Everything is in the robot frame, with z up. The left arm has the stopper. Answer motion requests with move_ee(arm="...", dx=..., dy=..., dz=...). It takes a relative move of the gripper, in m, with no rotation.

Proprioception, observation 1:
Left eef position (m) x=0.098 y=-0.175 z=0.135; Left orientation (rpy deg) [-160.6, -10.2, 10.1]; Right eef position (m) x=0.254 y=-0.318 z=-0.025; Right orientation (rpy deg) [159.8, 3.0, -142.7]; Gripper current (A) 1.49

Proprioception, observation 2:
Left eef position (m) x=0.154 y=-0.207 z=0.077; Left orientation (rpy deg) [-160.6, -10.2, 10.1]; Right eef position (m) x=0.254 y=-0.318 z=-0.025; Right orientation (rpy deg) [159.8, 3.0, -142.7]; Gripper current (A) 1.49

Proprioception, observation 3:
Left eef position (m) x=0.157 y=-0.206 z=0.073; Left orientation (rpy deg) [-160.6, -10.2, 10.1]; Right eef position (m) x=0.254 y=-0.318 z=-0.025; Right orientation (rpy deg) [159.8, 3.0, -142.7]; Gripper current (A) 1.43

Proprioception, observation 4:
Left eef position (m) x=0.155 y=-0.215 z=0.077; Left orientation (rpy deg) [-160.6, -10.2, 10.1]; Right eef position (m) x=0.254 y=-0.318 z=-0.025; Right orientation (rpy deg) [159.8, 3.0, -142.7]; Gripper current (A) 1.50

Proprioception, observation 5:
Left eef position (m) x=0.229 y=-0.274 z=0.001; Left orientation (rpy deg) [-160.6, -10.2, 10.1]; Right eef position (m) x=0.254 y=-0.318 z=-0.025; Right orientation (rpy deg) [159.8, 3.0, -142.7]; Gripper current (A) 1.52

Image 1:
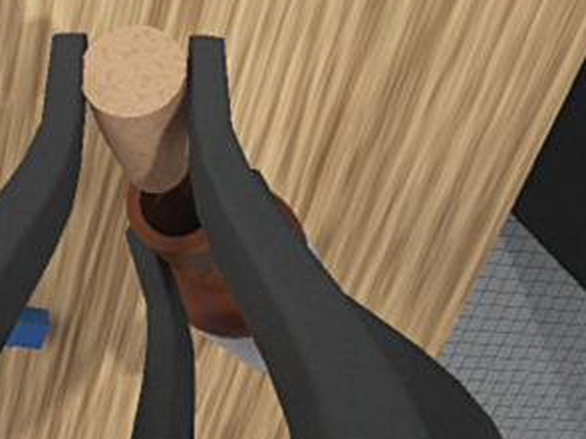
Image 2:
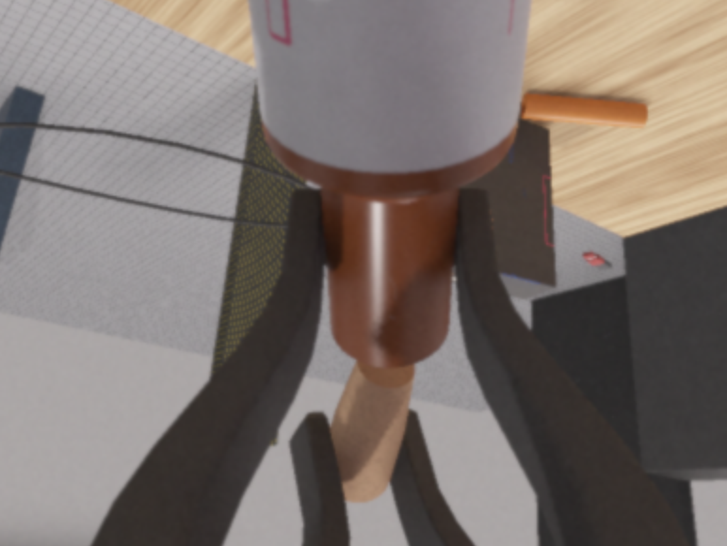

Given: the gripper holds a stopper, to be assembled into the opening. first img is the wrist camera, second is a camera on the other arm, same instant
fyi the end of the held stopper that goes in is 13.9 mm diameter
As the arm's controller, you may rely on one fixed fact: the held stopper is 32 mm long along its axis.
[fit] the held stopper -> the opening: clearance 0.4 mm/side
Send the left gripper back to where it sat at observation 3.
move_ee(arm="left", dx=-0.072, dy=0.068, dz=0.072)

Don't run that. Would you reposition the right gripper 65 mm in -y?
move_ee(arm="right", dx=0.000, dy=-0.065, dz=0.000)
